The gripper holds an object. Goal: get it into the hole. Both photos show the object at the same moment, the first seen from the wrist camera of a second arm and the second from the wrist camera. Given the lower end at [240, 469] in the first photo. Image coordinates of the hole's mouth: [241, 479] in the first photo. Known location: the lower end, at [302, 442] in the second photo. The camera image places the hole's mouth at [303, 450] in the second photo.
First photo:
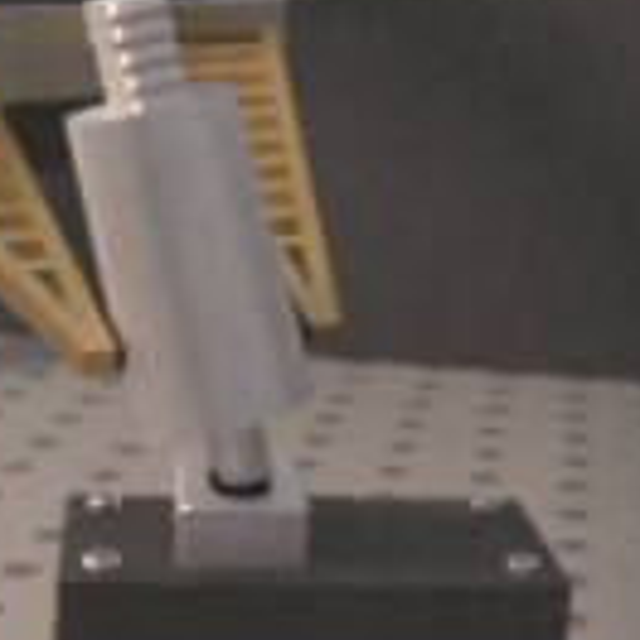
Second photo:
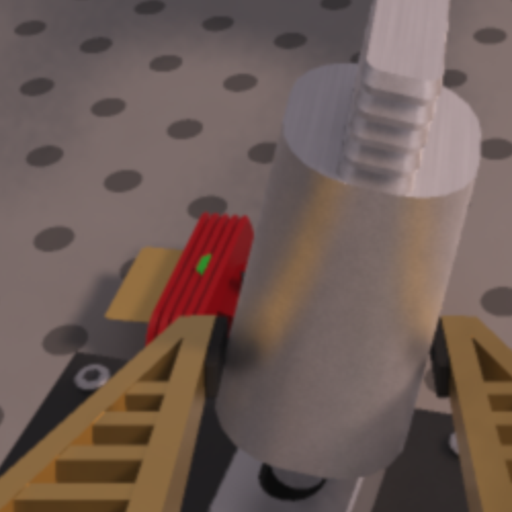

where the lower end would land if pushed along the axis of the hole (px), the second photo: [303, 450]

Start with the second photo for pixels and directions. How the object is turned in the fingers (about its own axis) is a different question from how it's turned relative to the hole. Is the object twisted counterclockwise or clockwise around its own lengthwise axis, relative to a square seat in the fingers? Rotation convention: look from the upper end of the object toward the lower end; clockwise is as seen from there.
clockwise

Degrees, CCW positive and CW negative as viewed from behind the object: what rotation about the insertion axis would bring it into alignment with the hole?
-10°

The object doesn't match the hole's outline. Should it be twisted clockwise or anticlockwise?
clockwise

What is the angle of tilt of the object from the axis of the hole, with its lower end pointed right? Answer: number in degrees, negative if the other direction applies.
-14

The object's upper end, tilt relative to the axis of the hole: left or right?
right
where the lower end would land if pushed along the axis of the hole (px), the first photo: [240, 478]
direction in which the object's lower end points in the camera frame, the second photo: [-0.18, 0.81, 0.55]
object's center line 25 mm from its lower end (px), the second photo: [339, 298]

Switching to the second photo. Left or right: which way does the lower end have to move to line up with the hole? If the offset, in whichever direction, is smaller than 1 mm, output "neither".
neither
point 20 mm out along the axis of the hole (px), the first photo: [245, 334]

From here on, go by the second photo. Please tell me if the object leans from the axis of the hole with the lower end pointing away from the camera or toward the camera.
away

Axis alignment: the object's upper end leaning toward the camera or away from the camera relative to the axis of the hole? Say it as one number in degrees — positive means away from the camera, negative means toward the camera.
-6
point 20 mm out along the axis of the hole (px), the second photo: [289, 327]
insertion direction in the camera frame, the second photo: [0.07, 0.86, 0.50]
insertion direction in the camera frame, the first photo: [-0.05, 0.96, 0.28]

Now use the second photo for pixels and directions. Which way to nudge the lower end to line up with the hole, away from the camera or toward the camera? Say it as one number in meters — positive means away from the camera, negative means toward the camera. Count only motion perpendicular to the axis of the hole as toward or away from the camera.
0.0001

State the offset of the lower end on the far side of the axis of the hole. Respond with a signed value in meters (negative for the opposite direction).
-0.0001
